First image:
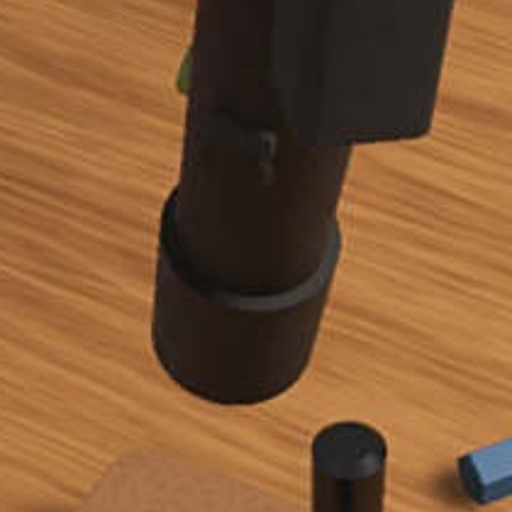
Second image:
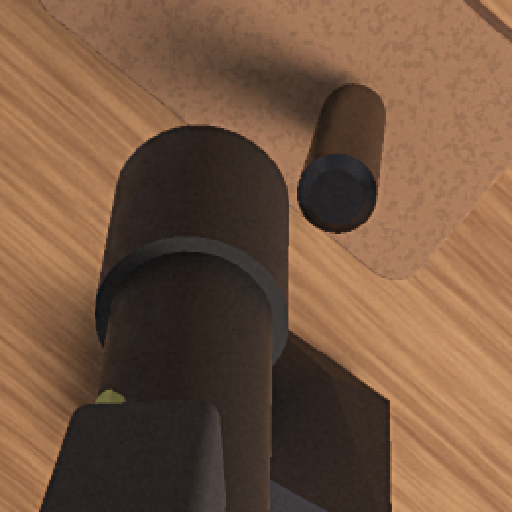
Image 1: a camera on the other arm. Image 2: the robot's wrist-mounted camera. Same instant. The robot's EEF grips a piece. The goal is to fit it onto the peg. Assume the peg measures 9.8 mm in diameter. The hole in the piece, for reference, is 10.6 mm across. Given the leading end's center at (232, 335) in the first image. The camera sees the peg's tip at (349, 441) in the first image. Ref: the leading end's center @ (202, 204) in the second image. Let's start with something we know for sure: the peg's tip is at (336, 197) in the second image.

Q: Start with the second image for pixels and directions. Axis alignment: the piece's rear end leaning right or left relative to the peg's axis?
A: Right
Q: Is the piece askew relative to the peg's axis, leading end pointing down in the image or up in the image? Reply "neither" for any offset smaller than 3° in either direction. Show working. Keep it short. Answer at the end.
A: Leading end at (202, 204)
30 mm back along its center line: (187, 371)
If it were straight, that would be at (156, 291)
The difference has a component of 84.5 px down in the image
At about 10.5 px/mm, that's 84.5 / 10.5 = 8.0 mm
Its rear end leans asin(8.0 / 30) = 15° that way, so its leading end points up in the image
=> Up
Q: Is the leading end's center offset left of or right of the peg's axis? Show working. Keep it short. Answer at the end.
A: Leading end at (202, 204), peg at (336, 197)
Gap along the axis ≈ 18.5 mm
Pushed straight on, it lands at (223, 164)
Its miss has a component of 112.7 px left
Scale that way ≈ 8.3 px/mm
Offset = 112.7 / 8.3 = 13.6 mm
=> Left
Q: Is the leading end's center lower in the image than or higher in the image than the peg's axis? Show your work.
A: Leading end at (202, 204), peg at (336, 197)
Gap along the axis ≈ 18.5 mm
Pushed straight on, it lands at (223, 164)
Its miss has a component of 30.6 px up in the image
Scale that way ≈ 8.41 px/mm
Offset = 30.6 / 8.41 = 3.6 mm
=> Higher
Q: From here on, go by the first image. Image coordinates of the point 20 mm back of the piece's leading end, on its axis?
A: (249, 242)
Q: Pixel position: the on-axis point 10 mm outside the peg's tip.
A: (351, 388)
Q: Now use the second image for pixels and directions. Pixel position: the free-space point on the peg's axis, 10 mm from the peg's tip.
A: (331, 219)
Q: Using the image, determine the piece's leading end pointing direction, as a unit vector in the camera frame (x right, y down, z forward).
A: [0.00, -0.70, 0.71]
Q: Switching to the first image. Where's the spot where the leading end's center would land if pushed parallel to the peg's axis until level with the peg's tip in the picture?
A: (238, 436)
